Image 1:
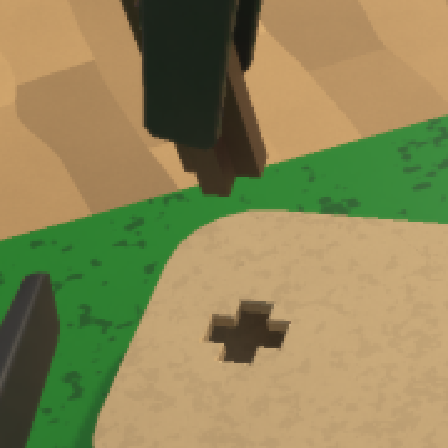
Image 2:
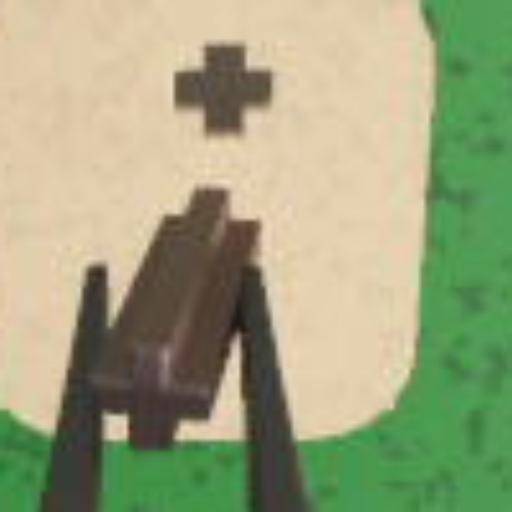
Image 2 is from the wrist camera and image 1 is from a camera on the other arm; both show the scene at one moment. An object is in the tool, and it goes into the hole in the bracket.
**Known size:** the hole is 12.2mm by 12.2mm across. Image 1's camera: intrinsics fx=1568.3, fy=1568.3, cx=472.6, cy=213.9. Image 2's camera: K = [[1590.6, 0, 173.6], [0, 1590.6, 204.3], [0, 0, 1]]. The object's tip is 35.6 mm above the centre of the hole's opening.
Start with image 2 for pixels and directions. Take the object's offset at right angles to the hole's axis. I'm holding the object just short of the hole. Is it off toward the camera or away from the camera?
It's off away from the camera.

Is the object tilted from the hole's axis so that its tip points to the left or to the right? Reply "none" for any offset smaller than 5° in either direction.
Right
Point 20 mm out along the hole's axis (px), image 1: (224, 236)
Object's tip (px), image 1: (227, 167)
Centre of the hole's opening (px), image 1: (245, 331)
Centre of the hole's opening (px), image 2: (222, 90)

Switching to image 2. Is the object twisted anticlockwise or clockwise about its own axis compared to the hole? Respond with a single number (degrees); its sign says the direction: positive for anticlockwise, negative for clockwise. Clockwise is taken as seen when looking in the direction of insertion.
0
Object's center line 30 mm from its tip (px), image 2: (162, 363)
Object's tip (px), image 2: (213, 230)
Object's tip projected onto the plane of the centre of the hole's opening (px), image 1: (265, 344)
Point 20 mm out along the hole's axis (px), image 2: (229, 146)
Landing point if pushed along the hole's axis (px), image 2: (204, 118)

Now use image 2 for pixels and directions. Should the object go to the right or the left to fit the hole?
It should go to the right.

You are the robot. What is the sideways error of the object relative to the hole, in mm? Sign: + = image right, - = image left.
-2.7 mm

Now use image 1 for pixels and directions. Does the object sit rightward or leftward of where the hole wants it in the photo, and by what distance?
Rightward, 2.5 mm

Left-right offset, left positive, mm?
-2.5 mm

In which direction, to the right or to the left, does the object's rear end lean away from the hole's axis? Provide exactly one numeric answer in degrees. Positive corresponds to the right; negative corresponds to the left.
-4

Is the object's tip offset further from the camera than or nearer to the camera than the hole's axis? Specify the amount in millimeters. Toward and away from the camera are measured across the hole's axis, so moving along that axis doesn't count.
Nearer, 3.6 mm

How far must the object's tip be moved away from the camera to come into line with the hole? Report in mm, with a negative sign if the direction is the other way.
3.6
